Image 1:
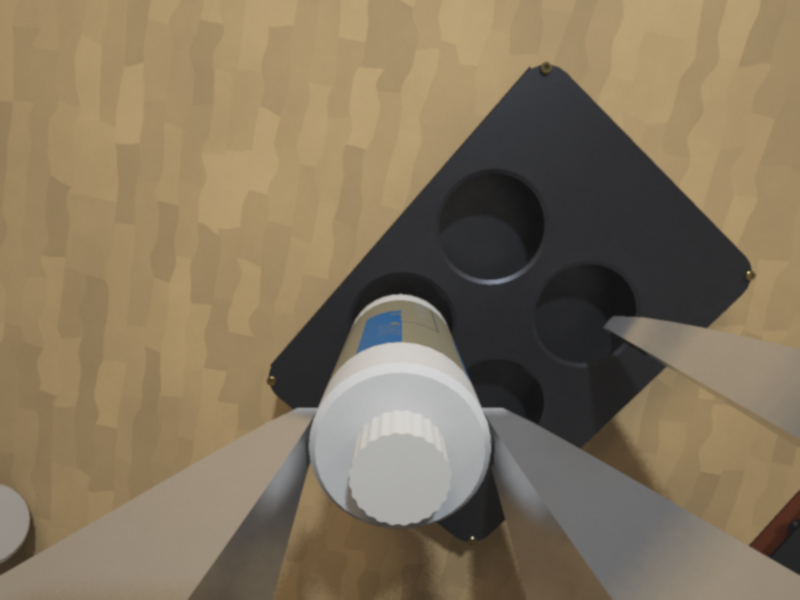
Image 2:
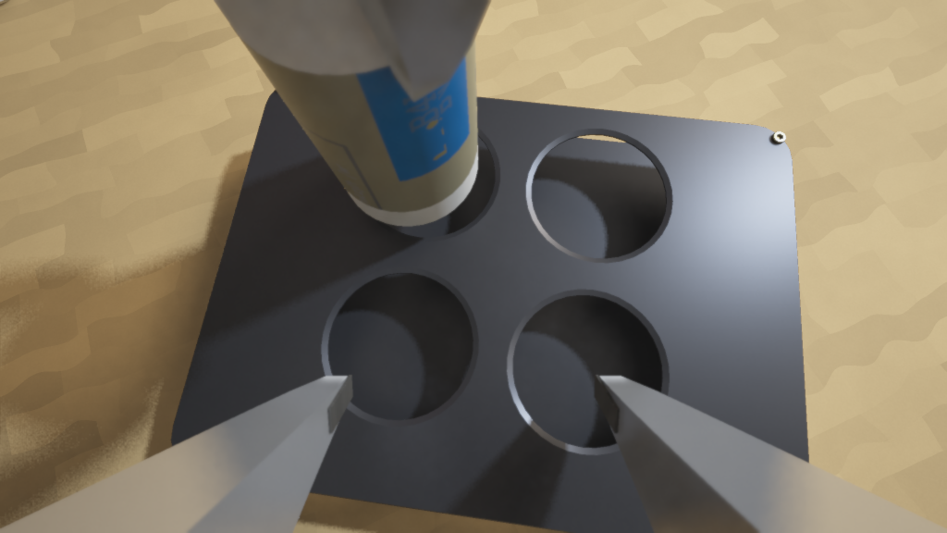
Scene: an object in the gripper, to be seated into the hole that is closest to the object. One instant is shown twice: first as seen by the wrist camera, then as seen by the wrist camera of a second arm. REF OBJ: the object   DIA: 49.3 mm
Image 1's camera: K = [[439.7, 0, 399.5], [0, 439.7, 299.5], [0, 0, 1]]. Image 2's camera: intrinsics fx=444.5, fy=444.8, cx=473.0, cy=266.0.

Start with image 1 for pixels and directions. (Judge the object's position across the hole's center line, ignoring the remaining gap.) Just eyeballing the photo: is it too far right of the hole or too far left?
It's too far left.

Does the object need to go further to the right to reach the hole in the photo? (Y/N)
Y

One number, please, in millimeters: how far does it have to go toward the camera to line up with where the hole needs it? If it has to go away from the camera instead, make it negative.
+5.6 mm

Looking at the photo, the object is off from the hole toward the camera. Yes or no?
No
